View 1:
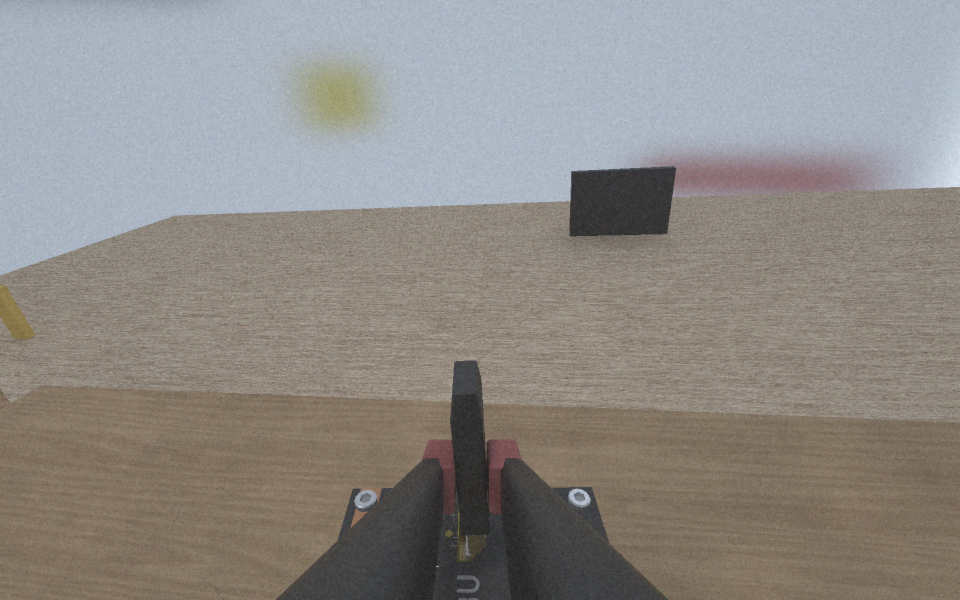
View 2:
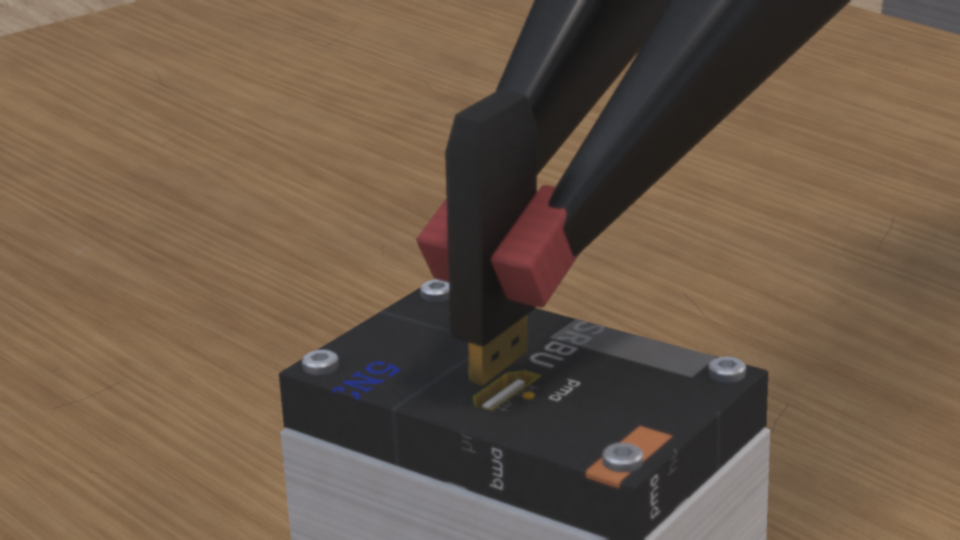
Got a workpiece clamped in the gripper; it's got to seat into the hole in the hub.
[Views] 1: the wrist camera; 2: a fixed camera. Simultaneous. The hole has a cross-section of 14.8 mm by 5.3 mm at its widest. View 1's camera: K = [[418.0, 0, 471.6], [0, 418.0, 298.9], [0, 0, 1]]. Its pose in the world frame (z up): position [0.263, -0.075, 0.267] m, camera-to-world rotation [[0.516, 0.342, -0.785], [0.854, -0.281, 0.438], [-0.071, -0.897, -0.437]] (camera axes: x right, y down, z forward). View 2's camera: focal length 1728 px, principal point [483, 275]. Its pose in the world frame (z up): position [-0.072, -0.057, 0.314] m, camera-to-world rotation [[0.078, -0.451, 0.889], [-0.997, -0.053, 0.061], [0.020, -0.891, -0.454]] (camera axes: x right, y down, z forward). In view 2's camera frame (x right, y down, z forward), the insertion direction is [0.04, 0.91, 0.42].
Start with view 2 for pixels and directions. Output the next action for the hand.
Swing the workpiece's tail end 4° away from the camera, pivoting on its tip. Move the workpiece 1 mm right and 2 mm toward the camera. Then guide it straight in.
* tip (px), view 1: [477, 529]
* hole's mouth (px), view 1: [468, 534]
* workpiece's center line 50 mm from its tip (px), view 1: [465, 377]
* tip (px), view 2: [495, 365]
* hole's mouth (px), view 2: [503, 389]
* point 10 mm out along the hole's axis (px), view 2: [501, 338]
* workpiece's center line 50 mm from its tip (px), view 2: [491, 107]
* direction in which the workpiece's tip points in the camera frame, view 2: [0.02, 0.88, 0.48]
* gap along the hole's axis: 3 mm
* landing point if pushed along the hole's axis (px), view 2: [495, 382]
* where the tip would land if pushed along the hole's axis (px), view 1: [477, 538]

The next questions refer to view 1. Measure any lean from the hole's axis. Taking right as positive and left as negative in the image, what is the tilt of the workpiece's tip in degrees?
3°

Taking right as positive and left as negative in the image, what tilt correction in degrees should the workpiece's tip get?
-3°
